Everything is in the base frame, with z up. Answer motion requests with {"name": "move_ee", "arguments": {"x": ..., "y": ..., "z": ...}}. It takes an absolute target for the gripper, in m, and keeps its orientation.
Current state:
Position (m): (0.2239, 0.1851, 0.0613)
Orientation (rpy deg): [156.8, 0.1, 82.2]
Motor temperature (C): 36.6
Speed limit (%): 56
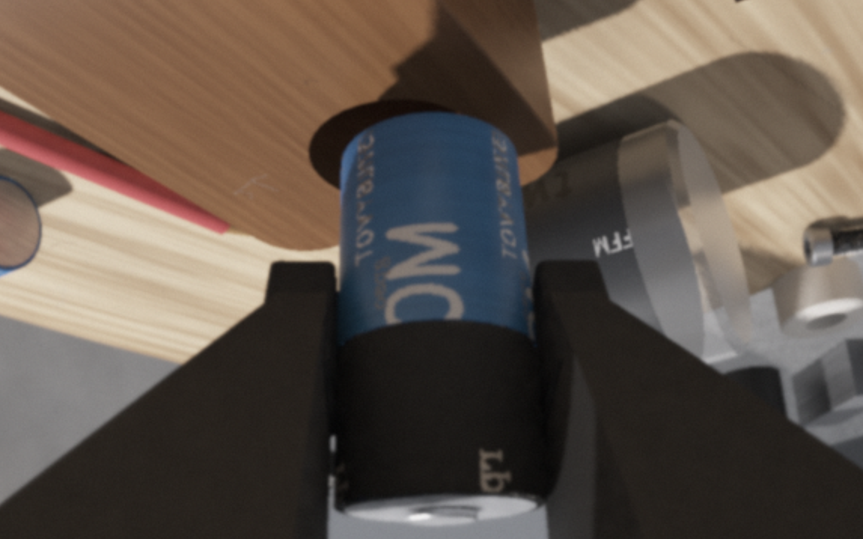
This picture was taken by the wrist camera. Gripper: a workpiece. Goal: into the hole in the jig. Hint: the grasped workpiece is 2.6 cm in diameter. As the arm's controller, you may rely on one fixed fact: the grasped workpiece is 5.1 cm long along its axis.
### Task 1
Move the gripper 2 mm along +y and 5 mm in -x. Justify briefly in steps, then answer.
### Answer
Now at (0.2239, 0.1851, 0.0613)
Move by (-0.0050, 0.0020, 0.0000)
x: 0.2239 - 0.0050 = 0.2189
y: 0.1851 + 0.0020 = 0.1871
z: 0.0613 + 0.0000 = 0.0613
Answer: {"name": "move_ee", "arguments": {"x": 0.2189, "y": 0.1871, "z": 0.0613}}
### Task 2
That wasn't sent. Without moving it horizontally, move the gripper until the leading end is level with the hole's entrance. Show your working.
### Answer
Now at (0.2239, 0.1851, 0.0613)
Move by (0.0000, 0.0000, -0.0063)
x: 0.2239 + 0.0000 = 0.2239
y: 0.1851 + 0.0000 = 0.1851
z: 0.0613 - 0.0063 = 0.0550
Answer: {"name": "move_ee", "arguments": {"x": 0.2239, "y": 0.1851, "z": 0.0550}}
